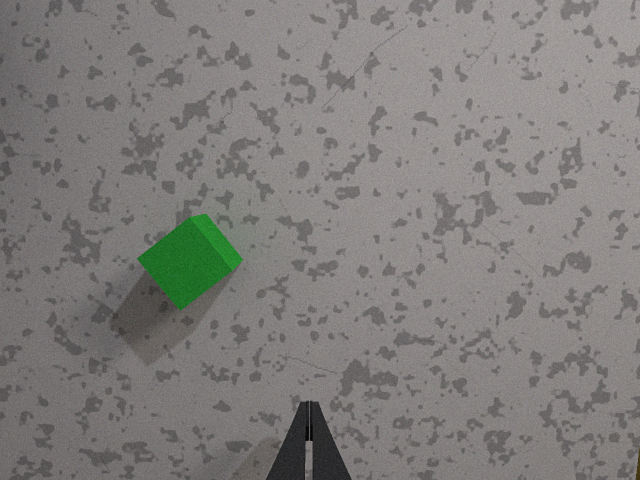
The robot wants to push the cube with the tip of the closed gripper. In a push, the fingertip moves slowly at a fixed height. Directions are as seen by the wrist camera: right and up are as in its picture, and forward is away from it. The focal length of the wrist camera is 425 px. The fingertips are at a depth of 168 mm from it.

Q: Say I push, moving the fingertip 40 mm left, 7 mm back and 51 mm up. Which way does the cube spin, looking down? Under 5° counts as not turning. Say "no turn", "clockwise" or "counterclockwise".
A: no turn
